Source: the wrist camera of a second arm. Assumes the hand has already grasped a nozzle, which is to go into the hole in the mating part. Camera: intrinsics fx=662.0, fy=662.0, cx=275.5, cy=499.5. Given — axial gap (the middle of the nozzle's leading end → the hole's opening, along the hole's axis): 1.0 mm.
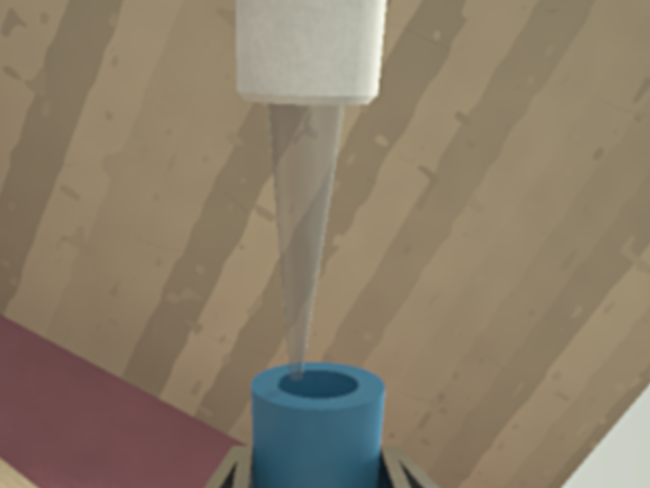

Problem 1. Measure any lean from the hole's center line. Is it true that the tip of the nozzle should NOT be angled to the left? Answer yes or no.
yes

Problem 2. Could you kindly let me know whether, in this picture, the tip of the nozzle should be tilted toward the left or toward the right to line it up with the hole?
The tip should be tilted toward the right.

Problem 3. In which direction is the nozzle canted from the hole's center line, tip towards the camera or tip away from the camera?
Away

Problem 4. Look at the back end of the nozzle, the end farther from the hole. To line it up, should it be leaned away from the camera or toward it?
Away

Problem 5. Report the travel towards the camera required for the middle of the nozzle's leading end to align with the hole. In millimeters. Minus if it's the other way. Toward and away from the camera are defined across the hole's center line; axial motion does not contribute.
0

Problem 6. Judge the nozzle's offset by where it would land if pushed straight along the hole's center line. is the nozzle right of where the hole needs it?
no

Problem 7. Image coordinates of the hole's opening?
(317, 383)

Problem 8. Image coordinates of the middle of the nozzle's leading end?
(295, 377)

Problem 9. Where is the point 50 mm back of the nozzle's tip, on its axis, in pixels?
(310, 7)

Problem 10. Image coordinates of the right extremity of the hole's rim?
(358, 384)

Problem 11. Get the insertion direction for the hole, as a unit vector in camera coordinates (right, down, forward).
[0.00, 0.86, 0.51]

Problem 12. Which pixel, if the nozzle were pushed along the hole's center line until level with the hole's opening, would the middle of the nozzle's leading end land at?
(295, 383)

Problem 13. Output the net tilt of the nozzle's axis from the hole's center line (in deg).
4°
